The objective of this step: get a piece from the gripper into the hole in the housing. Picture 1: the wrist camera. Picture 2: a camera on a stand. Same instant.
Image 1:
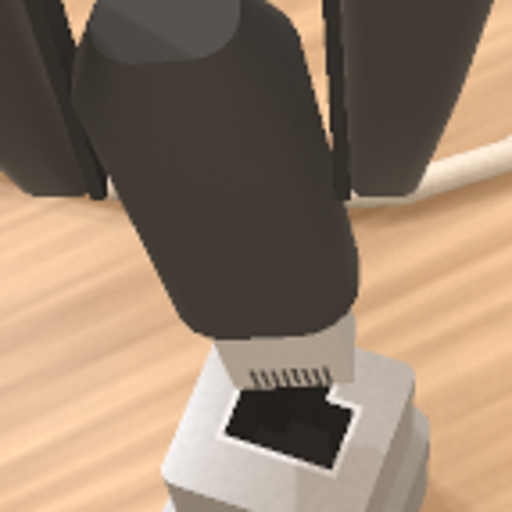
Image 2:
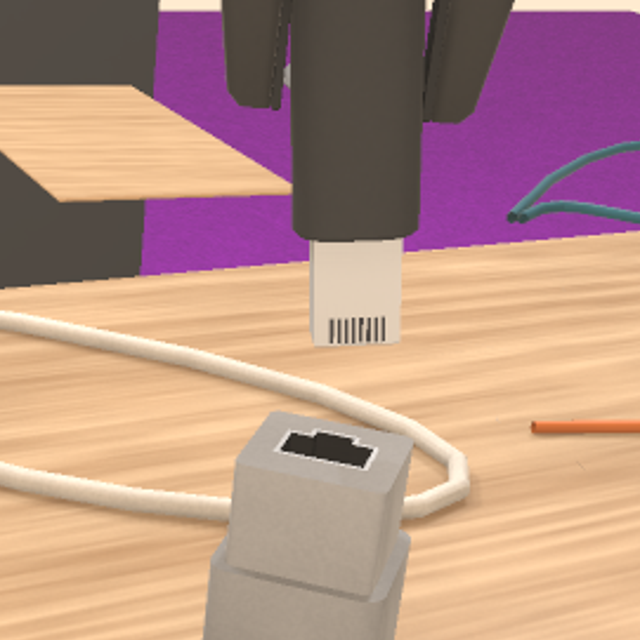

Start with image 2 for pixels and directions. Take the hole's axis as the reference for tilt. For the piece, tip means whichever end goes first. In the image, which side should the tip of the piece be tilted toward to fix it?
Left
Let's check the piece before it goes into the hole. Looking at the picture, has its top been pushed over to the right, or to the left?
Left
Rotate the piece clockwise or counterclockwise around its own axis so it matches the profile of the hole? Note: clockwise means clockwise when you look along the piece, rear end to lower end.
clockwise
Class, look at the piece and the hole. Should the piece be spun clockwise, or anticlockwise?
clockwise
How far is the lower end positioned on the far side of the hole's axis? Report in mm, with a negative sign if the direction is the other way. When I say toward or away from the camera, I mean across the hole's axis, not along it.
0
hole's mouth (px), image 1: (289, 422)
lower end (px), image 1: (296, 356)
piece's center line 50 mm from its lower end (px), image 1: (172, 35)
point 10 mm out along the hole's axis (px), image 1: (283, 385)
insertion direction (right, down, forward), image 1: [0.00, 0.29, 0.96]
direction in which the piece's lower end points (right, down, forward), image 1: [0.12, 0.32, 0.94]
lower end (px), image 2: (354, 338)
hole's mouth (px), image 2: (326, 450)
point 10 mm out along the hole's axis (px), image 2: (335, 384)
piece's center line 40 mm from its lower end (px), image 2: (357, 34)
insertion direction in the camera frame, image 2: [-0.09, 0.88, 0.47]
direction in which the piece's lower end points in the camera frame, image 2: [0.03, 0.89, 0.45]
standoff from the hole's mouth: 17 mm
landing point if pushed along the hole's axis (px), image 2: (338, 450)
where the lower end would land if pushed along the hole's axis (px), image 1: (304, 421)
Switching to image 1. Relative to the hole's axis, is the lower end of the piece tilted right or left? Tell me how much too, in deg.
right, 6.4 degrees
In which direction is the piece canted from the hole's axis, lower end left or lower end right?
right
